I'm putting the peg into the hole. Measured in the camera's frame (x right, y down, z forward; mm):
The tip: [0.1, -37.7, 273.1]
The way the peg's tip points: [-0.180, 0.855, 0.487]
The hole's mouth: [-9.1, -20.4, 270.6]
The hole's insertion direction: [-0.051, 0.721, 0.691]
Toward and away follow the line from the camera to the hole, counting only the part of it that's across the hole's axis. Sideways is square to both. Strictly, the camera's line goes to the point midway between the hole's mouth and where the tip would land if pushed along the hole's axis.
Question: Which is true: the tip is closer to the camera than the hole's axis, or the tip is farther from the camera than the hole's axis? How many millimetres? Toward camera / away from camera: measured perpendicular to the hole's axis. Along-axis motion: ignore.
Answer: Farther, 14 mm
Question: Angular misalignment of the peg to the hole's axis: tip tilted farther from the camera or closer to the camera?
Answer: Closer
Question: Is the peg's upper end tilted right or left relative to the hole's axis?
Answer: Right
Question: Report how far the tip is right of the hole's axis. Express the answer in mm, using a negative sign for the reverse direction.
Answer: 8
